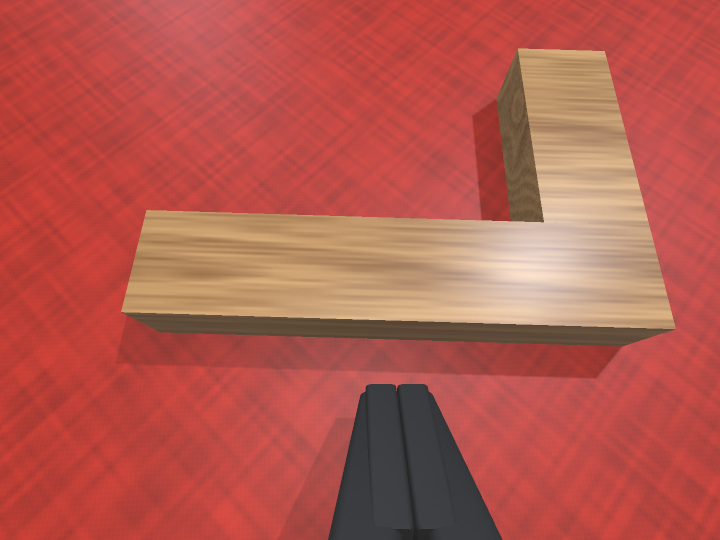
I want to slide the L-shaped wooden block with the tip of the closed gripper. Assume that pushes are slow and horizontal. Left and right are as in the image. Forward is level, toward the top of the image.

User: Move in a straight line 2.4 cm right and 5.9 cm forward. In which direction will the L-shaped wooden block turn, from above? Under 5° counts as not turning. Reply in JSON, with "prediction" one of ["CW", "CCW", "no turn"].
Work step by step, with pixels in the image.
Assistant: The push goes from (395, 396) to (470, 189).
In the image, it goes mostly up.
The center of mass is at (452, 235). Projected to the push's height, it's at (455, 230).
The push's line passes through the center of mass.
Pushing up, through the center of mass, slides it with almost no turn.
Answer: {"prediction": "no turn"}

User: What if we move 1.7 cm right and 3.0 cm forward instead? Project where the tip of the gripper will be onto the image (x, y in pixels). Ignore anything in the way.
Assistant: (454, 279)

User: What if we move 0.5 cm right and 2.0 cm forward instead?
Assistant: (411, 317)

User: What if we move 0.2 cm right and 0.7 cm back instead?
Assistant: (404, 426)
